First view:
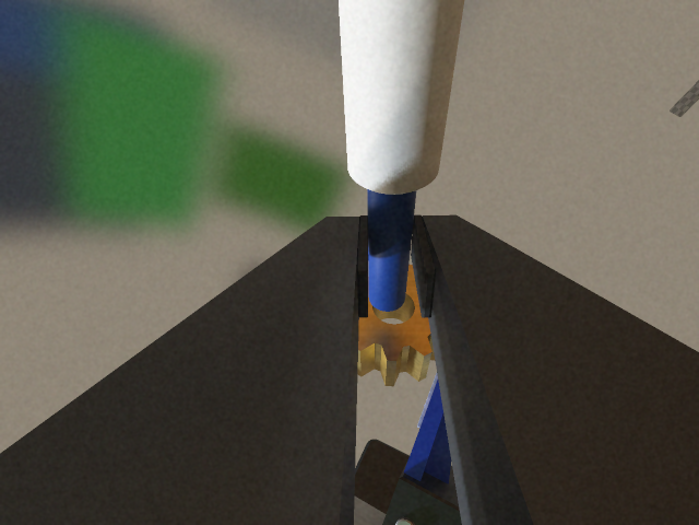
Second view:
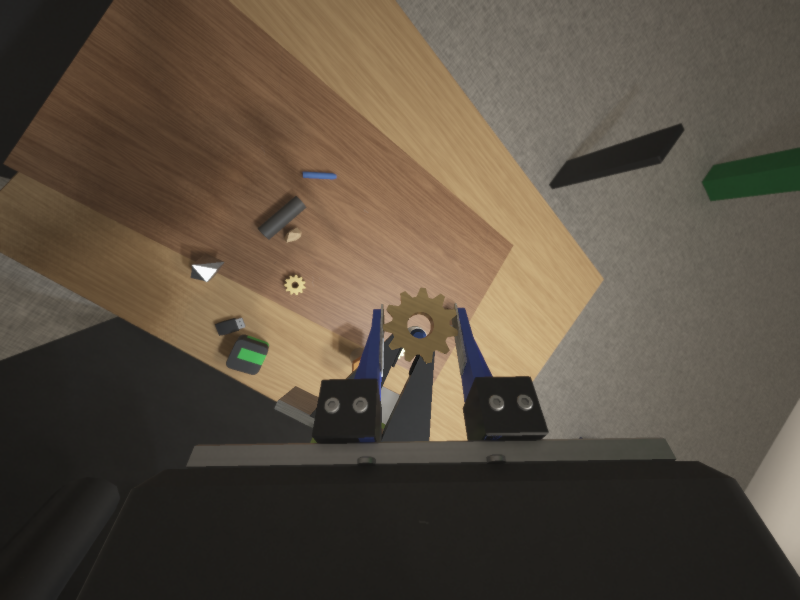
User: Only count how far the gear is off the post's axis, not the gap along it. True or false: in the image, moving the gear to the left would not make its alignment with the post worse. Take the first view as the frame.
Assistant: True
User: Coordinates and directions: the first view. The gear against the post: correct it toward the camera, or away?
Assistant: toward the camera
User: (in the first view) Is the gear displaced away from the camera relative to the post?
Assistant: Yes
